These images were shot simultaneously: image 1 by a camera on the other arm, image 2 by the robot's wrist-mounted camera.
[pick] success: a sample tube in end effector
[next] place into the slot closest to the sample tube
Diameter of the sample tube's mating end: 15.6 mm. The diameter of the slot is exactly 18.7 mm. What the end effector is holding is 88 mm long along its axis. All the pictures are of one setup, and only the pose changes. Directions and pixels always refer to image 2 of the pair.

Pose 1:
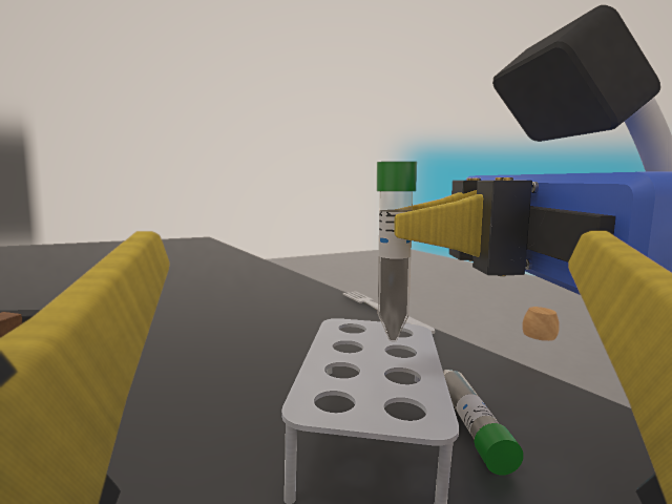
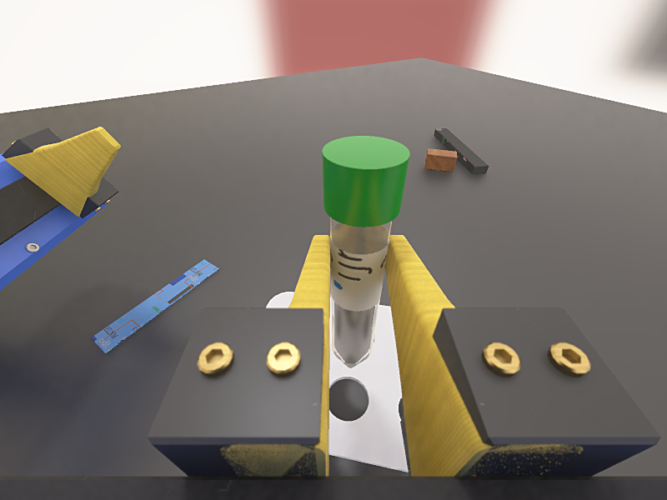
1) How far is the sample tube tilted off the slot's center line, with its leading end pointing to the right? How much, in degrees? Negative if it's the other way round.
+0.4

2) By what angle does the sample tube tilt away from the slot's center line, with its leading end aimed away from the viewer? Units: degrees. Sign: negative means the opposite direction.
-2.4
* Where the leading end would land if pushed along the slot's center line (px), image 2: (348, 383)
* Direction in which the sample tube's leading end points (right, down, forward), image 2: [0.00, 0.77, 0.64]

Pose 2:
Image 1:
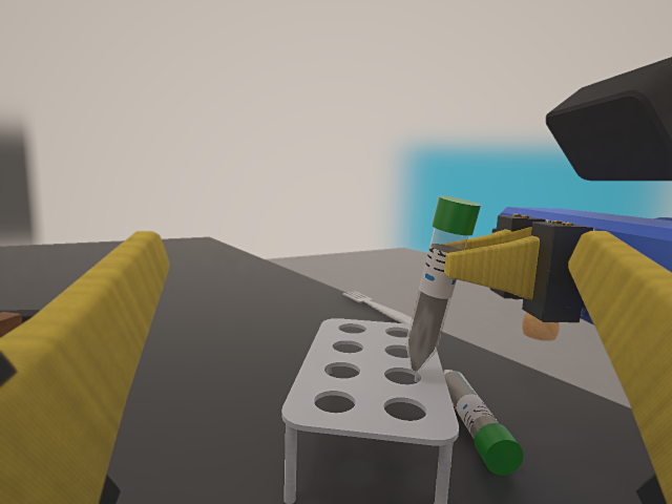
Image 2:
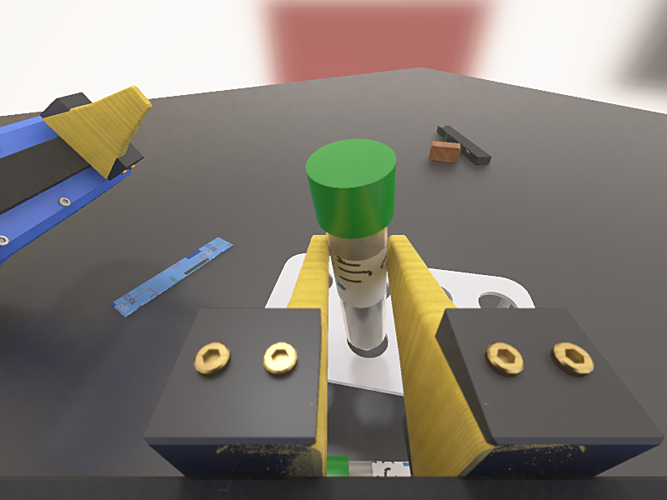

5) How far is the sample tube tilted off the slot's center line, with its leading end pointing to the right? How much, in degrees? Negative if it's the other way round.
+5.4

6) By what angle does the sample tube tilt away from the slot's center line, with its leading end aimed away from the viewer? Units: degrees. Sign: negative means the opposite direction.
+8.7
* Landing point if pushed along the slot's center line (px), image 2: (366, 350)
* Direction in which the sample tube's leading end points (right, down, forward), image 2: [0.12, 0.67, 0.73]

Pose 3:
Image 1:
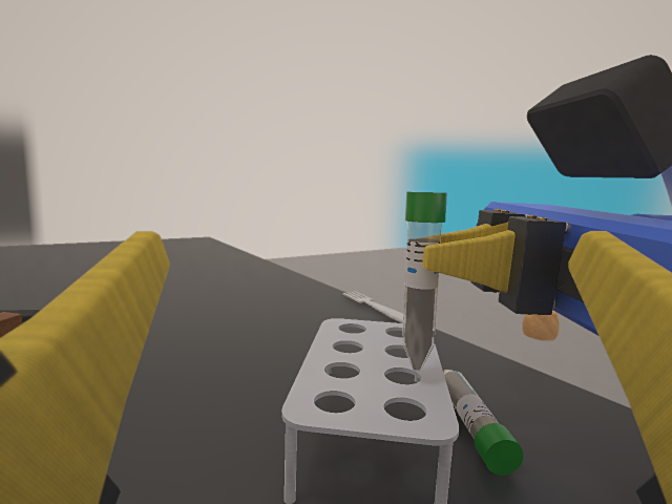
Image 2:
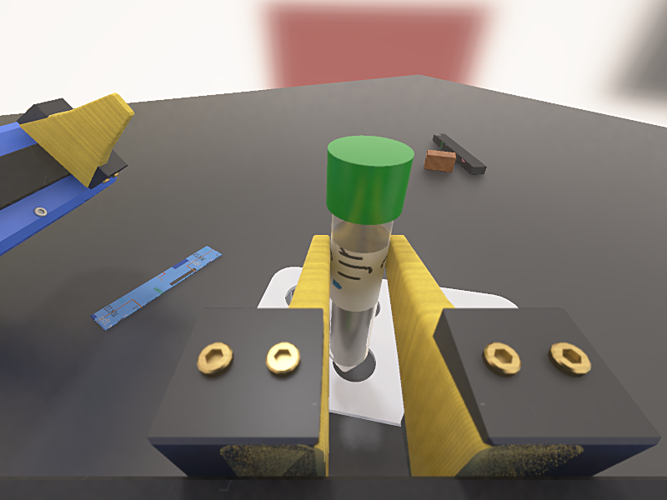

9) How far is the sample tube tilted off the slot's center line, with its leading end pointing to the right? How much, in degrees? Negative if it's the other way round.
-1.1

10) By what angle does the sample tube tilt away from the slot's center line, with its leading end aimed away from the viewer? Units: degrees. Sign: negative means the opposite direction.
-1.0
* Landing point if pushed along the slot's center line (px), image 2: (344, 373)
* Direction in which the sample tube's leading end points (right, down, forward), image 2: [-0.04, 0.79, 0.62]

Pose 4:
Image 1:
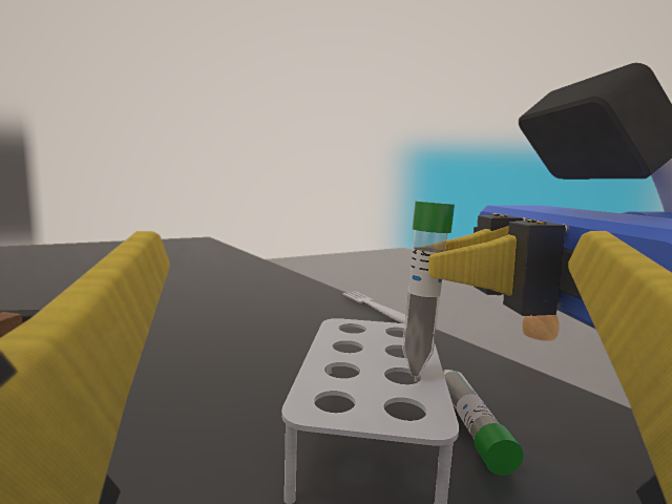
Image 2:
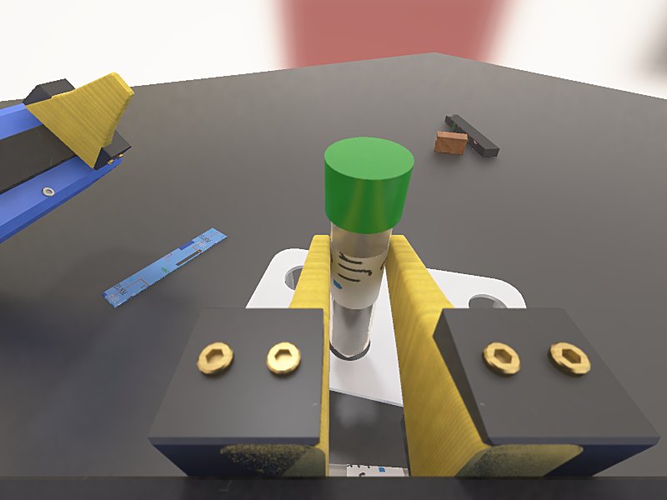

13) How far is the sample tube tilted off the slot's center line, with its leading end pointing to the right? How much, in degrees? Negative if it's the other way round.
-1.3

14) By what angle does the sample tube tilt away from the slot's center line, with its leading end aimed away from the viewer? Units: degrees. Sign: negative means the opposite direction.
+2.4
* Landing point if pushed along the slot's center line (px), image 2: (347, 353)
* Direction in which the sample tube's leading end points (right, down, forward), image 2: [-0.02, 0.71, 0.70]

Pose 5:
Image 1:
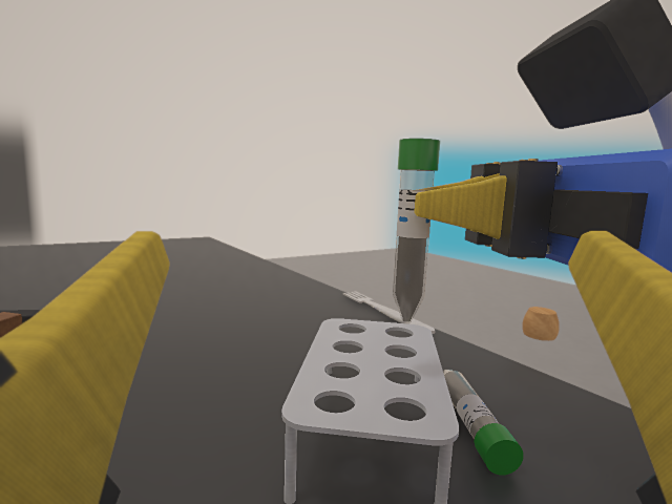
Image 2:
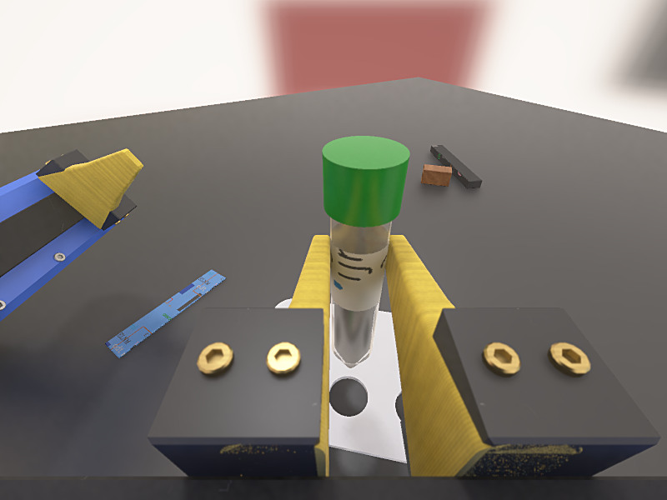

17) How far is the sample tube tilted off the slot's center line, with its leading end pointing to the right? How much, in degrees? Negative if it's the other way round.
0.0

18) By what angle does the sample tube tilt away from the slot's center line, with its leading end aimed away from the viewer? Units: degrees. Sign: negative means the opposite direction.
0.0
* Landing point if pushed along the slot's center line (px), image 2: (348, 395)
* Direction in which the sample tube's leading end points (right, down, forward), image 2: [0.00, 0.77, 0.64]
